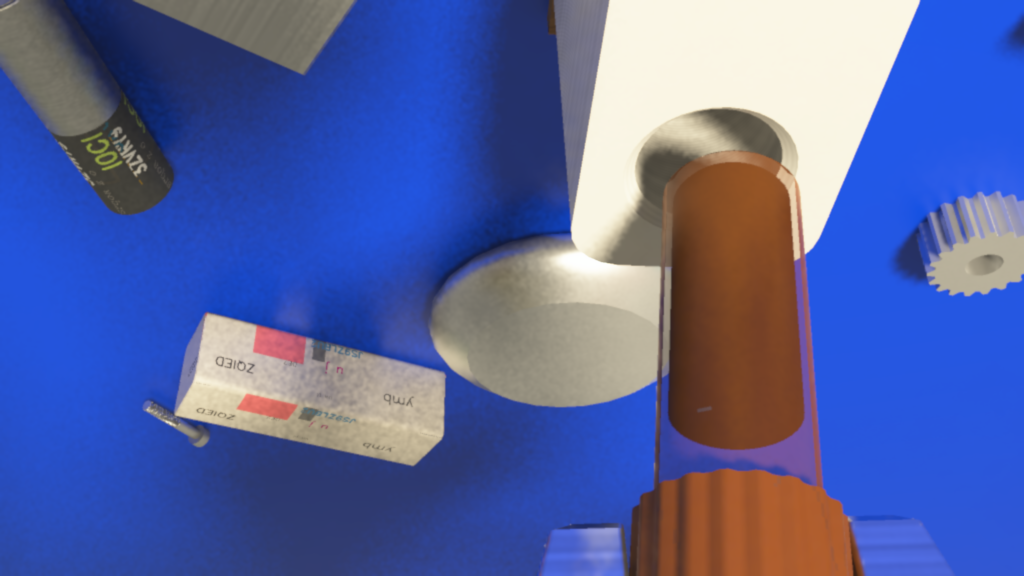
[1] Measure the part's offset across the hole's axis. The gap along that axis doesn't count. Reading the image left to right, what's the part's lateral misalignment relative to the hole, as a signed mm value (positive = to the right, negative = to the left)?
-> +2.0 mm

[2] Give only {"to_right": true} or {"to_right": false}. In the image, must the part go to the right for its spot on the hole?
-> {"to_right": false}

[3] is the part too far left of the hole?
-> no

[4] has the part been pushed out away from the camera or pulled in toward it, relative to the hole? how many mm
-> pushed out away from the camera, 1.2 mm

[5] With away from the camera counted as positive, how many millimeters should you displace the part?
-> -1.2 mm

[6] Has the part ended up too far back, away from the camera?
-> Yes

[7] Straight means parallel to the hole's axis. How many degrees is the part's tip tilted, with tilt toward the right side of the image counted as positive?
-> 8°

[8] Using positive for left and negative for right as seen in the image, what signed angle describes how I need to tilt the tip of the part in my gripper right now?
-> 8°
